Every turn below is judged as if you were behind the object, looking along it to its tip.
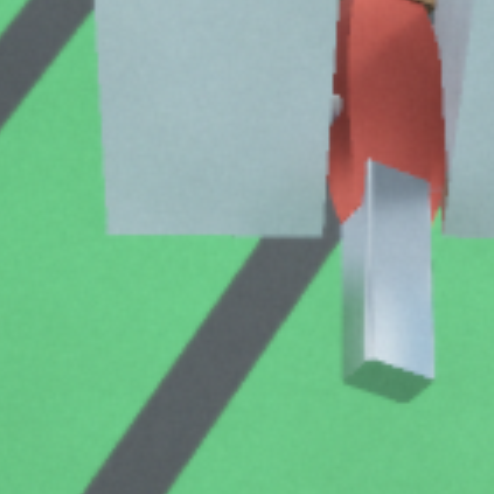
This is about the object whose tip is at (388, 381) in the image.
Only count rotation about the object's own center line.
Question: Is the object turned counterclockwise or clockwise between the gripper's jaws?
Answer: Counterclockwise

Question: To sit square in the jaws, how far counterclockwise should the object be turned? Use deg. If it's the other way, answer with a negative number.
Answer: -29.2
